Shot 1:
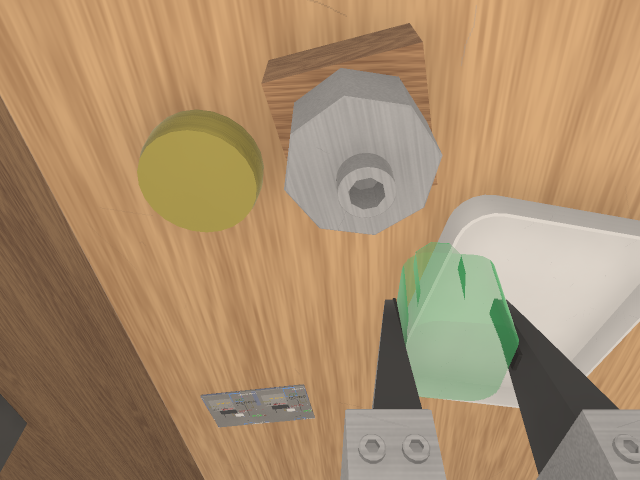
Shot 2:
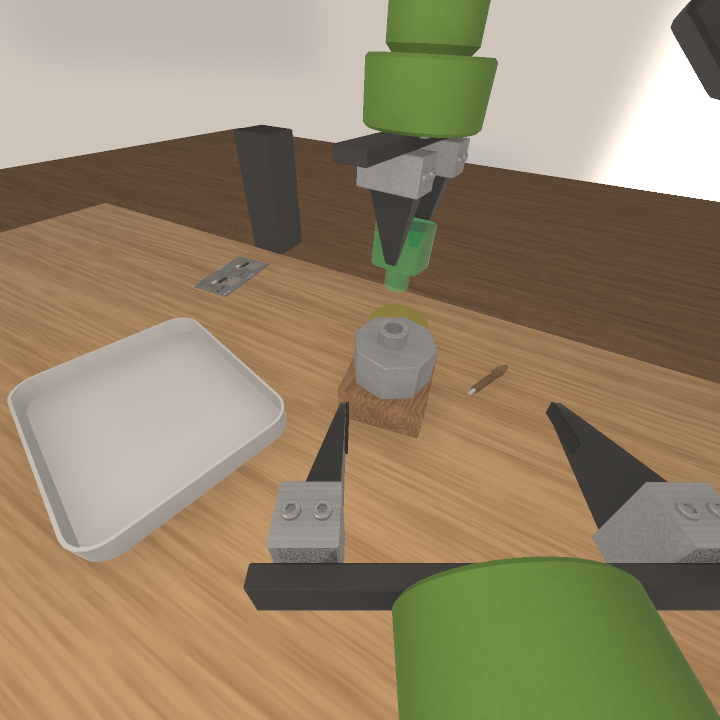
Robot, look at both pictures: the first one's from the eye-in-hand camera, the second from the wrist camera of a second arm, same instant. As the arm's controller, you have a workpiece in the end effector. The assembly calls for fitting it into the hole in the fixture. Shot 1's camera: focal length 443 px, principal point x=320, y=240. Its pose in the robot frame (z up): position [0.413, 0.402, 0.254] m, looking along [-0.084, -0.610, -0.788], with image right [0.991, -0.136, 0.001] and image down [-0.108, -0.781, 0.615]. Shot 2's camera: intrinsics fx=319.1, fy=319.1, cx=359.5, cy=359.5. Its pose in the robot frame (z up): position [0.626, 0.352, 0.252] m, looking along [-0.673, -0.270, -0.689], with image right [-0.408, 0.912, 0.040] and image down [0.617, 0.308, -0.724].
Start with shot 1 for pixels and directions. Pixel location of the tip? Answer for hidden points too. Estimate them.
x=436, y=259
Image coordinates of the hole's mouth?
x=366, y=194
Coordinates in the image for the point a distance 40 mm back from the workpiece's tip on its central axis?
x=453, y=355
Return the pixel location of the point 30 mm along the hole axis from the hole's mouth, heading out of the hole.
x=373, y=235
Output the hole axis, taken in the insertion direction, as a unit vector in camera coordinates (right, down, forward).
[0.00, -0.62, 0.79]
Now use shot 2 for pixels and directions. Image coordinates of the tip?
x=395, y=287
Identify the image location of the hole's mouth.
x=393, y=328
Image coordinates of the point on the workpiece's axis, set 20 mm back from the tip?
x=400, y=258
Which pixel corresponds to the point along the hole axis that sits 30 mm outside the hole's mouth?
x=398, y=297
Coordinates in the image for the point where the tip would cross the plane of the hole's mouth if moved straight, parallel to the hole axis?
x=388, y=342
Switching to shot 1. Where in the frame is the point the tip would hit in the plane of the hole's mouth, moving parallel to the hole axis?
x=412, y=183
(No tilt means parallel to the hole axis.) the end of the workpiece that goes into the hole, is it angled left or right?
right
